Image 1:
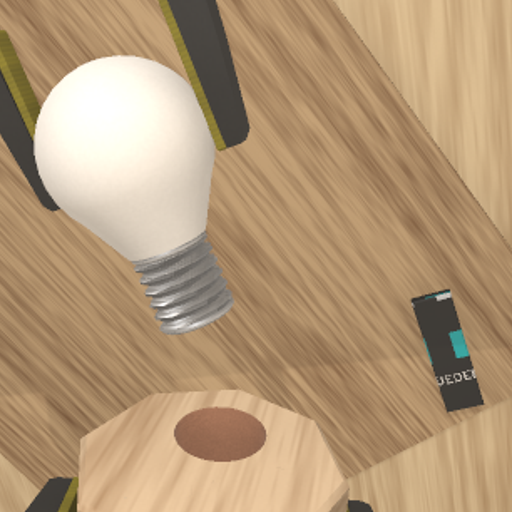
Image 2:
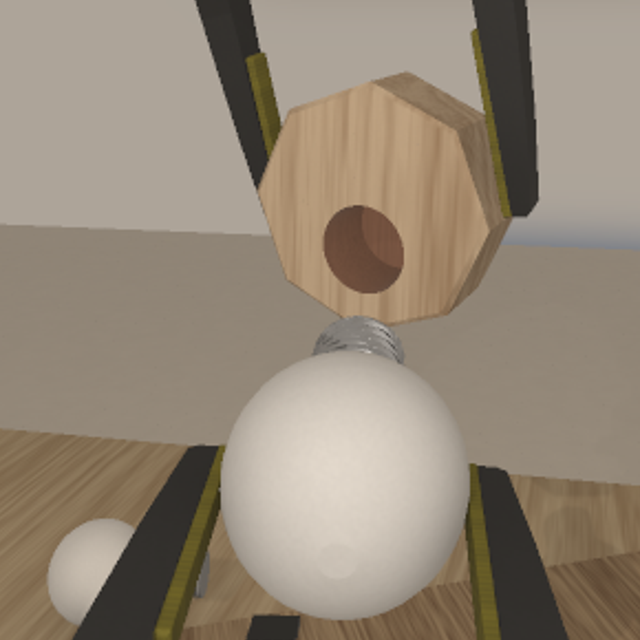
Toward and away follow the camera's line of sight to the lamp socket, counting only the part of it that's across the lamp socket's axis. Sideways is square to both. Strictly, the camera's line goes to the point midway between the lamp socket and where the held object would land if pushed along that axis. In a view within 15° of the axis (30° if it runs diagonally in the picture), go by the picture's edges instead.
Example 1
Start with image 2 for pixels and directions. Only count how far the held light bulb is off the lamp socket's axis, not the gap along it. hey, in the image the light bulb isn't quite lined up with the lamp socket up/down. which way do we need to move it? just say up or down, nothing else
up
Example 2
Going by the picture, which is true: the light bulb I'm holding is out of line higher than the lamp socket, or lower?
lower
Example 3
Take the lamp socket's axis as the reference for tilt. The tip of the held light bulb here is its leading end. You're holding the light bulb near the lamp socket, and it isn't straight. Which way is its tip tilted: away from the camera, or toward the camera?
away
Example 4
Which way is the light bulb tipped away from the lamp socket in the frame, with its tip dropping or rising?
rising
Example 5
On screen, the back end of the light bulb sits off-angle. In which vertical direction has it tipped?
Down
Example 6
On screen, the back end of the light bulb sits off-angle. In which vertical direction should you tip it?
Up
